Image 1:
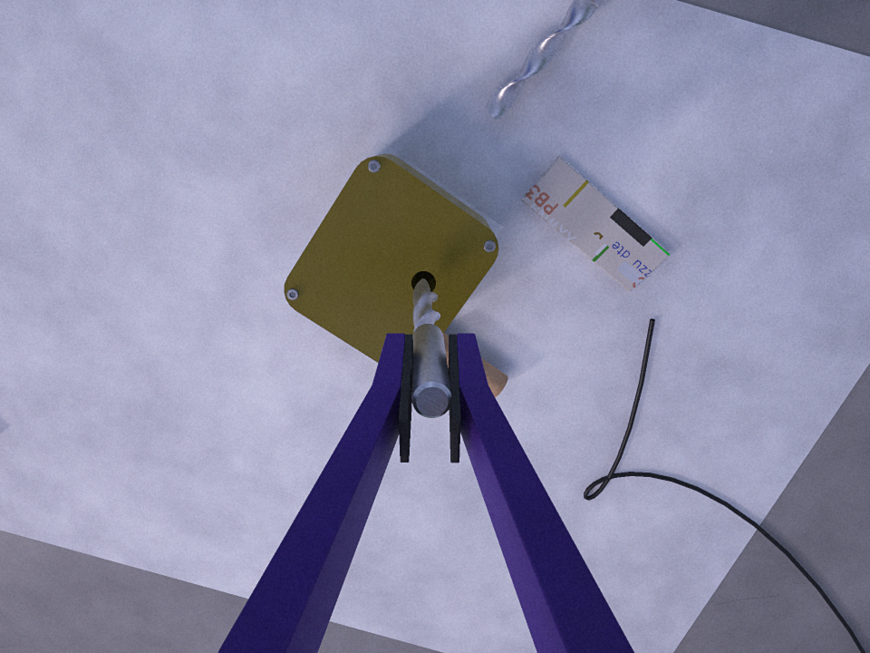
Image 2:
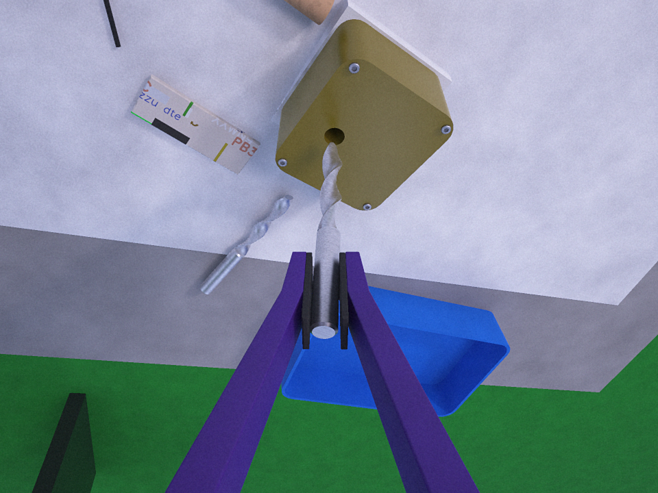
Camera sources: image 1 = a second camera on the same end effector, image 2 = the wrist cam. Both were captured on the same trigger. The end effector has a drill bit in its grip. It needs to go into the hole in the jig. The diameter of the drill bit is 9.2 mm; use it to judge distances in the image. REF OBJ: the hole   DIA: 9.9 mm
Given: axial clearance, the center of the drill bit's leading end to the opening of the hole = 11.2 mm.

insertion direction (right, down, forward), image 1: [0.01, -0.29, 0.96]
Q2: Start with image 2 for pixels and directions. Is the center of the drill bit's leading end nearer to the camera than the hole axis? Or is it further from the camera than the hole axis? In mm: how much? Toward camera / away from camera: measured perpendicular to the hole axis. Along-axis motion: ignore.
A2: 0 mm
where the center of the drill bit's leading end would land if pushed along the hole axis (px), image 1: [425, 283]
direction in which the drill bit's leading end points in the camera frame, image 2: [0.04, -0.72, 0.69]
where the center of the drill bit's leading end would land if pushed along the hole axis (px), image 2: [333, 136]
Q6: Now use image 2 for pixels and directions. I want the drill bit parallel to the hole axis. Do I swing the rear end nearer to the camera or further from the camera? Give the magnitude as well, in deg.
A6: 1 degree further
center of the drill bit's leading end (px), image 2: [333, 150]
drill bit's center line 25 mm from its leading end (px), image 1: [426, 309]
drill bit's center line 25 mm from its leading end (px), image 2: [331, 184]
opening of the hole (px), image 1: [423, 283]
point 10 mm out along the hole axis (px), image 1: [423, 288]
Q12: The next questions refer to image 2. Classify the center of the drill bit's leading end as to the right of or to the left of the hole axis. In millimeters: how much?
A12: 1 mm left
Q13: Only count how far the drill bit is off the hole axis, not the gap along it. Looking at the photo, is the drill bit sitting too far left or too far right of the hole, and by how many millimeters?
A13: Too far left, 1 mm
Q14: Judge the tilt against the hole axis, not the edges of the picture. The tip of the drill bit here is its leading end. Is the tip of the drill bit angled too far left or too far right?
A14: Too far right
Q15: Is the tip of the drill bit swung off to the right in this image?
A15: Yes.
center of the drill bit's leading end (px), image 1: [424, 290]
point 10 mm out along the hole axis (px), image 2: [334, 149]
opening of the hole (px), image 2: [334, 136]
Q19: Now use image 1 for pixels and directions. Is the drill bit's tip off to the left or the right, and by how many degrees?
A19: The left, 2°
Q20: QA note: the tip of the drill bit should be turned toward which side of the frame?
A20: Right
